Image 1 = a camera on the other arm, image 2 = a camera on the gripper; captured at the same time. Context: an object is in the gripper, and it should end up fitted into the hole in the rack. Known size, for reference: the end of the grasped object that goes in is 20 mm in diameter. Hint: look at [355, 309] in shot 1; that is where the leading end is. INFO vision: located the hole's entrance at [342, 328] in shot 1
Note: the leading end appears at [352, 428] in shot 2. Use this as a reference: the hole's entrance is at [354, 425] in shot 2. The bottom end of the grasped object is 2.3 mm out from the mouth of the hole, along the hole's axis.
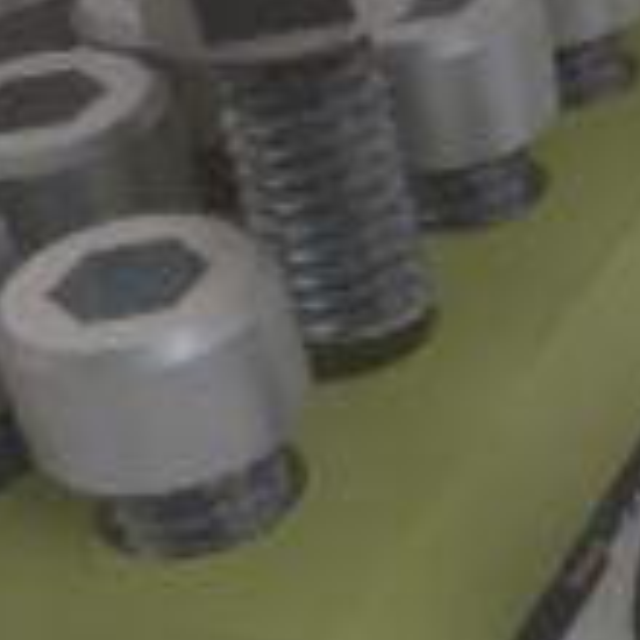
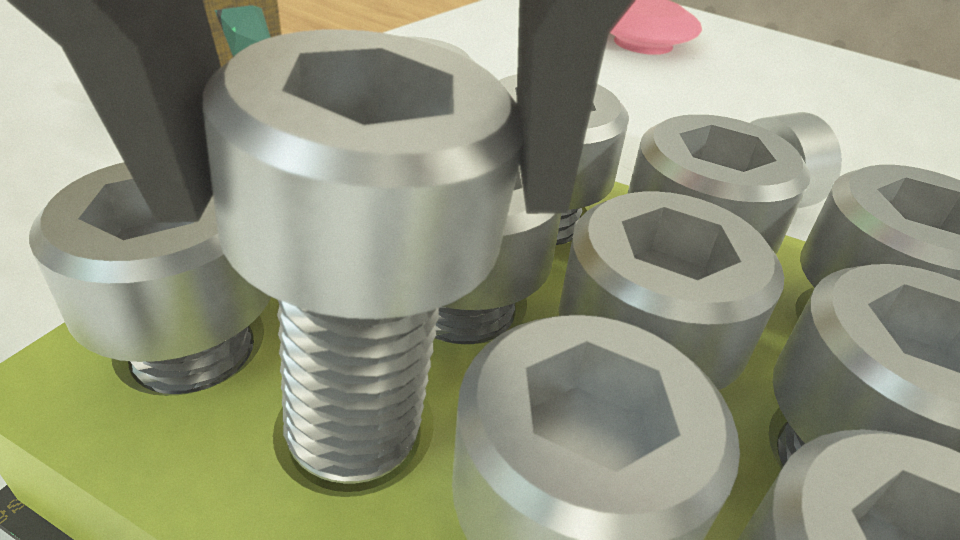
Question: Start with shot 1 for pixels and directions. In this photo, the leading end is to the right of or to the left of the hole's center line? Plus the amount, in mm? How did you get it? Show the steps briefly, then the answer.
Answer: Leading end at [355, 309], hole at [342, 328]
Gap along the axis ≈ 2.3 mm
Pushed straight in, it lands at [359, 324]
Its miss has a component of 17.9 px right
Scale that way ≈ 8.11 px/mm
Offset = 17.9 / 8.11 = 2.2 mm
Final answer: right, 2.2 mm
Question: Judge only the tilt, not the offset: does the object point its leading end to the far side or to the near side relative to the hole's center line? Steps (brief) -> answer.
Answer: If it were straight, the object would be seen about 60° from end-on
It's seen about 65° from end-on
Its upper end leans 65 - 60 = 5° to the far side, so its leading end points to the near side
Final answer: near side
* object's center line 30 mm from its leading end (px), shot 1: [299, 78]
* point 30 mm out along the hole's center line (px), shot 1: [284, 109]
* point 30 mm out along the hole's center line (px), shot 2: [341, 277]
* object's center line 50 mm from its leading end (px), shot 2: [371, 126]
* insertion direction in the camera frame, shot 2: [-0.07, 0.77, 0.63]
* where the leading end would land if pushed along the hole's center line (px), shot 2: [353, 437]
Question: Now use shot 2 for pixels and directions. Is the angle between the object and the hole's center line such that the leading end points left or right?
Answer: left
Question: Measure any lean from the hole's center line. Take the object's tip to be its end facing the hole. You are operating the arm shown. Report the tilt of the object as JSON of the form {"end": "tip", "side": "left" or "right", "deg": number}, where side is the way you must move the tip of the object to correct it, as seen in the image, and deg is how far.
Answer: {"end": "tip", "side": "right", "deg": 5}
